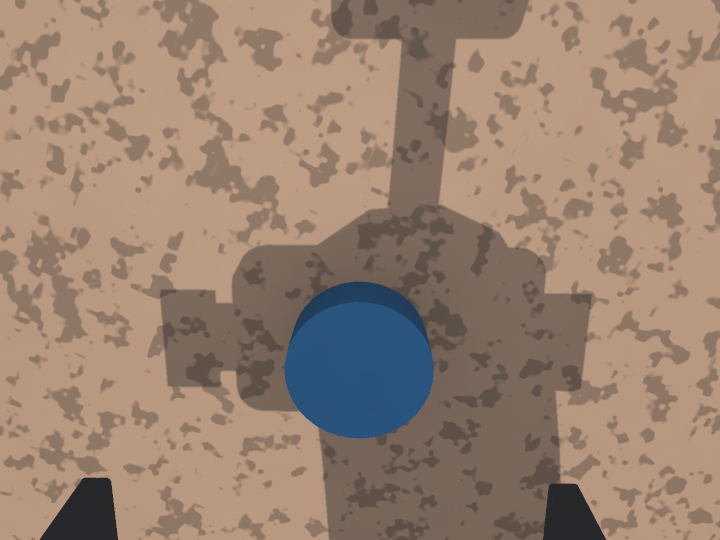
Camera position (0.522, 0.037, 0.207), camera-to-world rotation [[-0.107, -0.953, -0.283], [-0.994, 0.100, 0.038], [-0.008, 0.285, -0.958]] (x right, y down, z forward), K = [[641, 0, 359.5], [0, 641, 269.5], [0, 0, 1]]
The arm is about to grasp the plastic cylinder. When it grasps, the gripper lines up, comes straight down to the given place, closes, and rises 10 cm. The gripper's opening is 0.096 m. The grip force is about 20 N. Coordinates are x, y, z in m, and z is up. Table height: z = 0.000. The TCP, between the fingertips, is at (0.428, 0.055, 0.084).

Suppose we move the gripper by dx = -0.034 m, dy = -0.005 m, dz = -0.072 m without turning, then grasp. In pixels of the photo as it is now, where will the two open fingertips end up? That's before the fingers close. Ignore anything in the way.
(229, 462) and (505, 466)

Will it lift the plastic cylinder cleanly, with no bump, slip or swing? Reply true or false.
false

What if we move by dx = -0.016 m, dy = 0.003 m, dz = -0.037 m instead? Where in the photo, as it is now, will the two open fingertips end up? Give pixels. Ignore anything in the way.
(168, 479) and (500, 483)
